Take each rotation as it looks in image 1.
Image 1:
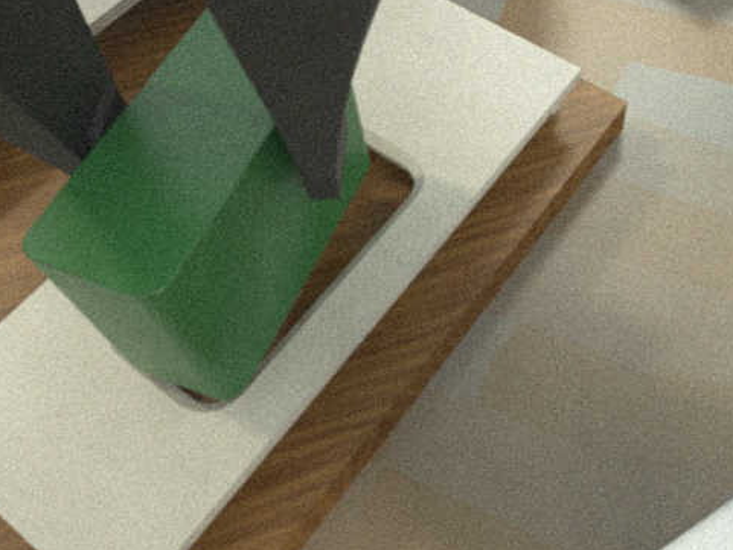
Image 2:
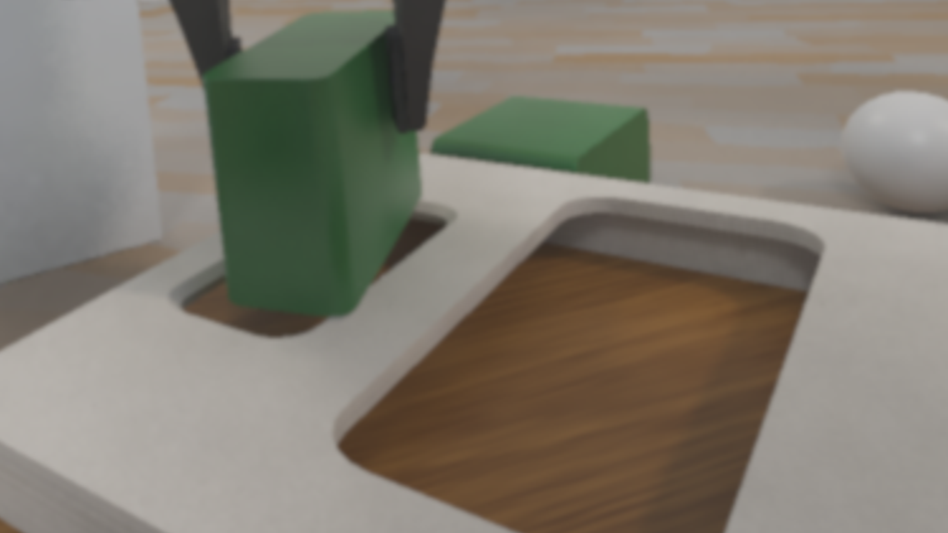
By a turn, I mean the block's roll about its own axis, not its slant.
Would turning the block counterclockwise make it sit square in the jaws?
Yes
